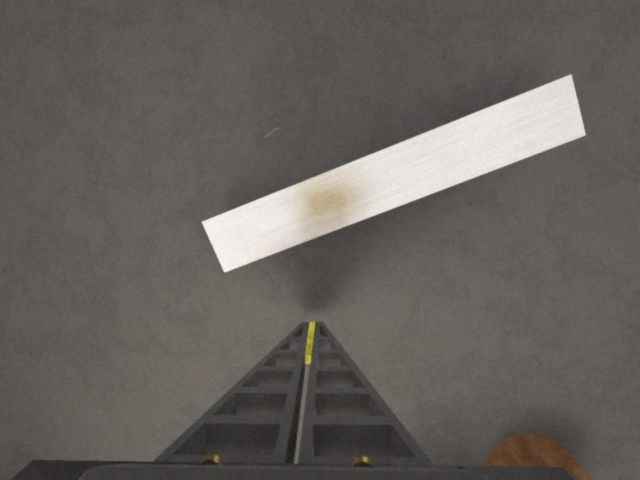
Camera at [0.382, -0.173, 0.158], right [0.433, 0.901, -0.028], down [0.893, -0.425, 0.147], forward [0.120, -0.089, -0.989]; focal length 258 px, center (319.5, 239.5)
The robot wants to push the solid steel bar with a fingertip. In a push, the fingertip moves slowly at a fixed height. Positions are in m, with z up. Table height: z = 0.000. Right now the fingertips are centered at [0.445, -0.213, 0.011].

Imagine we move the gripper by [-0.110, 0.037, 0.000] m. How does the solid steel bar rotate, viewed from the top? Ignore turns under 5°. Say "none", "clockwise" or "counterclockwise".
clockwise

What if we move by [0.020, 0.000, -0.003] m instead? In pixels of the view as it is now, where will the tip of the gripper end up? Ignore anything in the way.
[326, 350]

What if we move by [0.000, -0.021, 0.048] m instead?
[261, 397]

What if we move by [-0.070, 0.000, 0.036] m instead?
[237, 228]

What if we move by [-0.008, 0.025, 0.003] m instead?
[345, 299]
